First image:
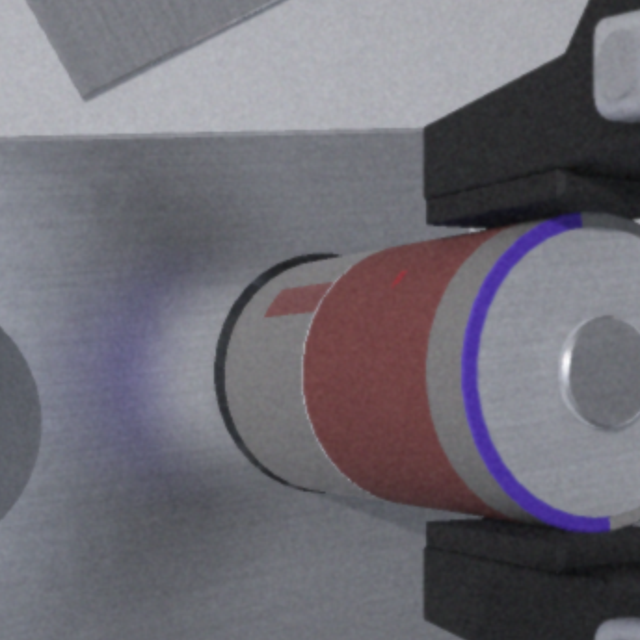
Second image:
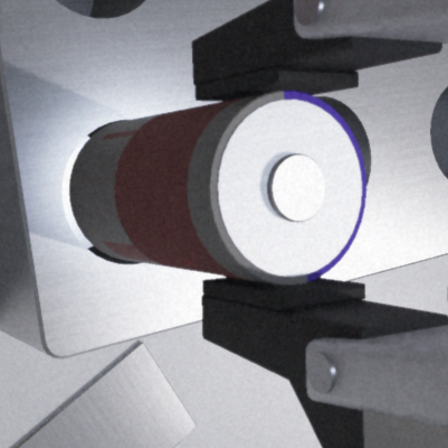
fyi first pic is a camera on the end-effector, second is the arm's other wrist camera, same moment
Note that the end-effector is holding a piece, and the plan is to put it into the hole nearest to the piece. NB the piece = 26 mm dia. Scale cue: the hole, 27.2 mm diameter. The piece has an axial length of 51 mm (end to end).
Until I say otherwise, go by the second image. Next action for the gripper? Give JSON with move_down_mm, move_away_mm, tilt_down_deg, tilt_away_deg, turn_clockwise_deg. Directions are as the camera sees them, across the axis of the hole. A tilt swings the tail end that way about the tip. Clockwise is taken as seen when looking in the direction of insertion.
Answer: {"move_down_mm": 0.3, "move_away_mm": 0.0, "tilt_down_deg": 0, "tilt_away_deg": 0, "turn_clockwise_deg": 0}
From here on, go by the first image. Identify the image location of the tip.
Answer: (332, 376)
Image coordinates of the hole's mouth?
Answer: (327, 373)
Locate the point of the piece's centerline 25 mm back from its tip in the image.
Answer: (444, 374)
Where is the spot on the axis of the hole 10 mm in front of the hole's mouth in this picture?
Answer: (368, 372)
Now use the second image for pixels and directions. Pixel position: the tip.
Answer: (134, 190)
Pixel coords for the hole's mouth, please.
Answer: (131, 192)
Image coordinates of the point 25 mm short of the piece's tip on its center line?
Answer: (200, 189)
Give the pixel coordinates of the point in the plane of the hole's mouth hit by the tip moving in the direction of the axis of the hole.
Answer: (131, 190)
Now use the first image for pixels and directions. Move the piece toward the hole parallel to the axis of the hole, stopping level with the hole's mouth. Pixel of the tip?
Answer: (327, 376)
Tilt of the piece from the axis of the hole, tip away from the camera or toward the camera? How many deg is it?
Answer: 0°
